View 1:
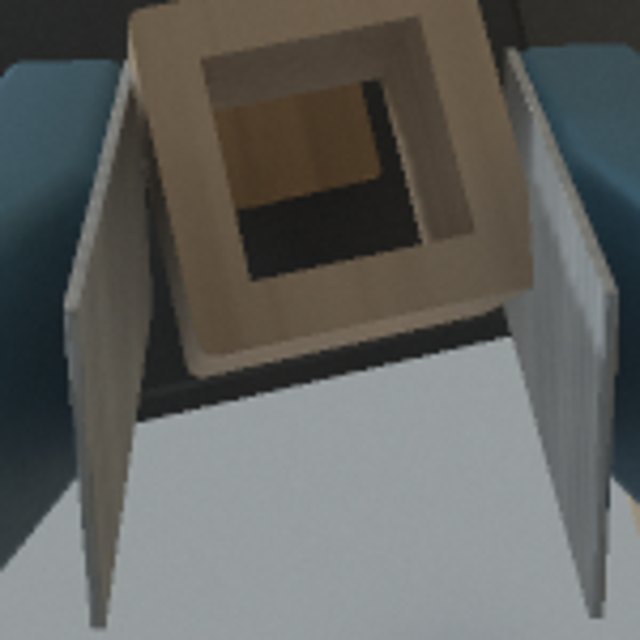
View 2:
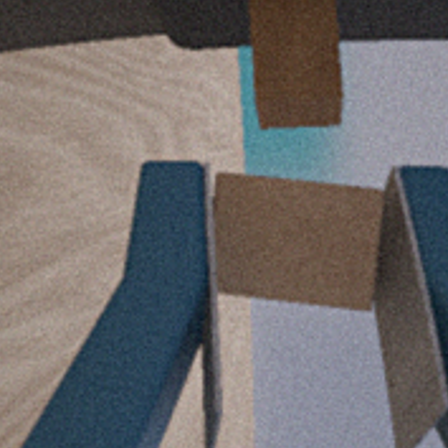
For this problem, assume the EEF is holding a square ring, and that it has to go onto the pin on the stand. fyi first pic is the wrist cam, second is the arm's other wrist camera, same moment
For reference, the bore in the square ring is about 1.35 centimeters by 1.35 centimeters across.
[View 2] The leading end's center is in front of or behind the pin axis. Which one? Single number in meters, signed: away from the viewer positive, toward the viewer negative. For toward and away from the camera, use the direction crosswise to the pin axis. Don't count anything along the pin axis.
-0.007

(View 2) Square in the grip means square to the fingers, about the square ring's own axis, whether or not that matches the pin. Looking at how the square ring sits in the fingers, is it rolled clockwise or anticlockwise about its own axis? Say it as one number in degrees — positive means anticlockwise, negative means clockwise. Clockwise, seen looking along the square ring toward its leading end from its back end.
12

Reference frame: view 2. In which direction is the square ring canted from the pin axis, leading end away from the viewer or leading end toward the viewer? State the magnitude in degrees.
toward, 8°

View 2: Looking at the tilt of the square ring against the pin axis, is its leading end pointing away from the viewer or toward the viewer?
toward

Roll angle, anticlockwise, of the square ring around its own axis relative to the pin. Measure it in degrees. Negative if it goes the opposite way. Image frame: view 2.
0

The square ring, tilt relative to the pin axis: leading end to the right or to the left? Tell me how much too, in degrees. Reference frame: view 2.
right, 8°

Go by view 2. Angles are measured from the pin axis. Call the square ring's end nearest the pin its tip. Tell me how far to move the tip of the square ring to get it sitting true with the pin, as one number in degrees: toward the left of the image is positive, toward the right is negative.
8°

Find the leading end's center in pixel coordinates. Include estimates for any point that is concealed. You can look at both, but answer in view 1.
(308, 192)

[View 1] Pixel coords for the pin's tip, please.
(281, 111)

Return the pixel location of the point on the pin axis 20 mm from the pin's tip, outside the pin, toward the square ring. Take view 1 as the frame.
(278, 91)

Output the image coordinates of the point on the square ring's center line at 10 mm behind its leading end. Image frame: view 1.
(326, 162)

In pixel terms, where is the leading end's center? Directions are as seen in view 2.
(300, 189)

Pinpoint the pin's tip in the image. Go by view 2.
(299, 113)

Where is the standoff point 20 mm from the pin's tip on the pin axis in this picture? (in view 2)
(305, 247)

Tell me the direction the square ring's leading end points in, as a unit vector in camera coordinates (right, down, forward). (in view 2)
[0.11, -0.99, -0.03]

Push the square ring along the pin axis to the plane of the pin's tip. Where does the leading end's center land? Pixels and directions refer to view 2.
(295, 97)

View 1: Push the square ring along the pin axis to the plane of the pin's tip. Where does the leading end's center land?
(307, 194)

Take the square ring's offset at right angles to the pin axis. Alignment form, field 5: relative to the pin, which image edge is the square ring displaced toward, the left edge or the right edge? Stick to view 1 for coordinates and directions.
Right edge

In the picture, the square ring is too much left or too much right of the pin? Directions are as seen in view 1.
Too much right

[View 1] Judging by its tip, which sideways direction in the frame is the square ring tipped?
Left

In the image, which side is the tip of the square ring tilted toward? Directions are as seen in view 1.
Left
